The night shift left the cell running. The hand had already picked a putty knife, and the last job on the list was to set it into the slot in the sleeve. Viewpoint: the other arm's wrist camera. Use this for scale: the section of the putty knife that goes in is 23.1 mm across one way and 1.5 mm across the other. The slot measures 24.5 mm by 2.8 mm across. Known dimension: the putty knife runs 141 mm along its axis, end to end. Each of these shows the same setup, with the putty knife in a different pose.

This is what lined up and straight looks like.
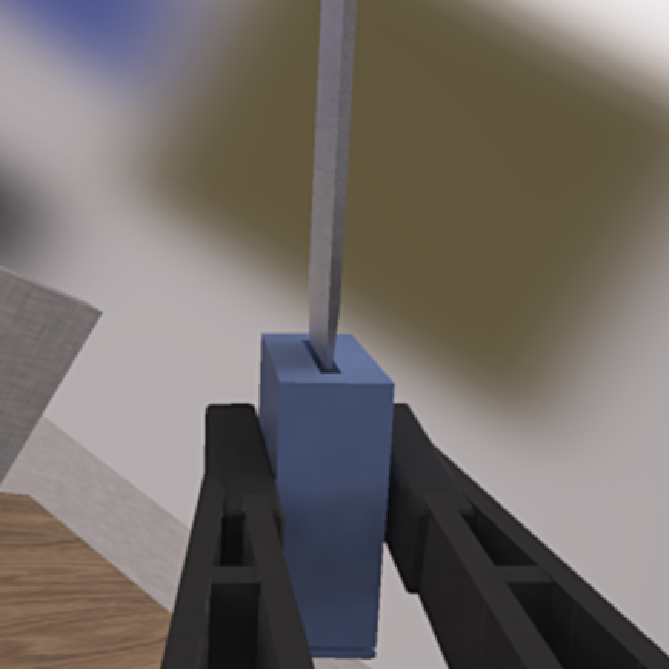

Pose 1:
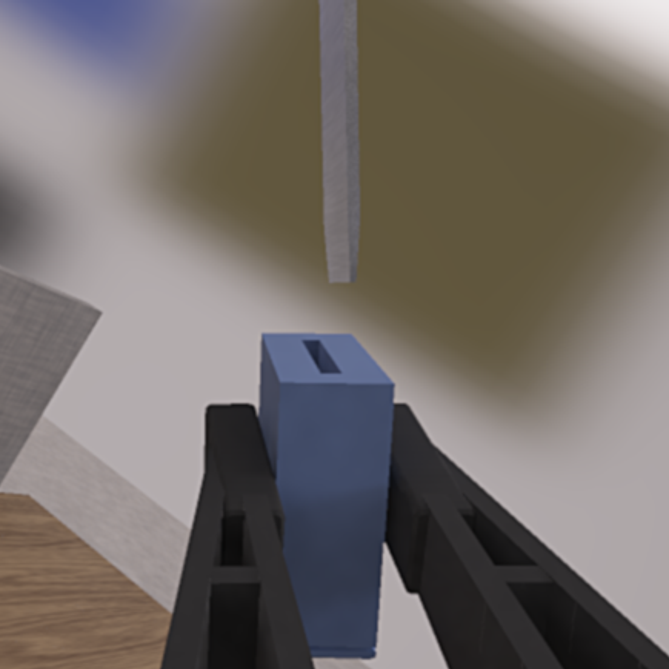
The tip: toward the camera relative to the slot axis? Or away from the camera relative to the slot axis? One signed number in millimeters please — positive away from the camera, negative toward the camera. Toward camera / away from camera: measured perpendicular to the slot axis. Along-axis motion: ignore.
-2.6
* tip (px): [341, 282]
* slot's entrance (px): [320, 355]
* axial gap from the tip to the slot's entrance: 10.7 mm
